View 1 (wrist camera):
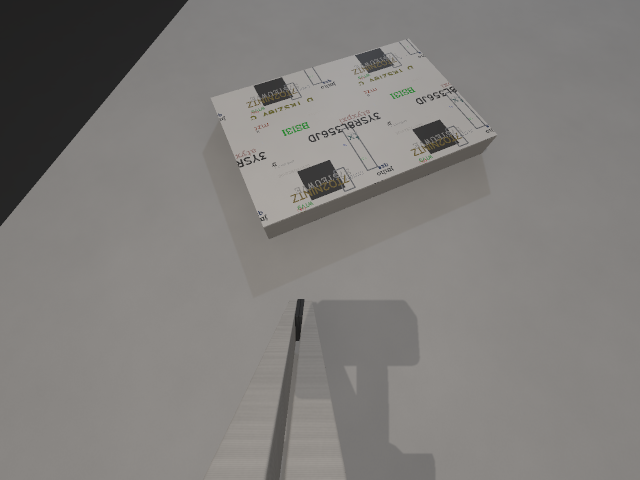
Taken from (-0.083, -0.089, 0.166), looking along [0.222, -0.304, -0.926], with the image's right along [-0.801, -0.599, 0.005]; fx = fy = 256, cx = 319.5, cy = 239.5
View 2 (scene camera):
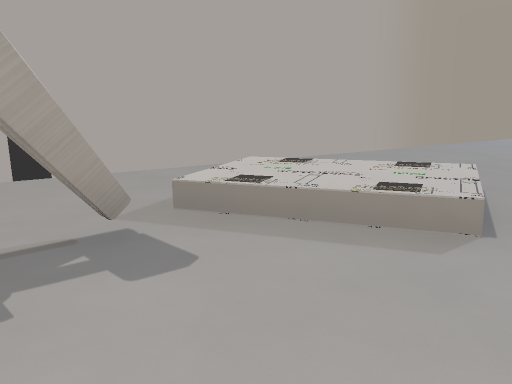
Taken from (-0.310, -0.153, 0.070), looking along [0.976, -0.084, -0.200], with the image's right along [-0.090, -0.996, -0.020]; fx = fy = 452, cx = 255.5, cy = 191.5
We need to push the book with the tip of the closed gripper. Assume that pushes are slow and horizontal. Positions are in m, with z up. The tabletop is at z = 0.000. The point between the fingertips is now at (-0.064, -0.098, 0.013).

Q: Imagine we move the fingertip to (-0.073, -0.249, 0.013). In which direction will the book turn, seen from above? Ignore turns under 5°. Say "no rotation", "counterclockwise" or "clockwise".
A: counterclockwise

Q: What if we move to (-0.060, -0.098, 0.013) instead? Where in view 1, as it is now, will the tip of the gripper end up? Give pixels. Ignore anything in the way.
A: (295, 305)

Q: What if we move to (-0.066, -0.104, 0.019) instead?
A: (310, 301)

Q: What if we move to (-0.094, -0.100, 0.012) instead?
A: (344, 340)

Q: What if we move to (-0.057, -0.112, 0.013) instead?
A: (306, 283)
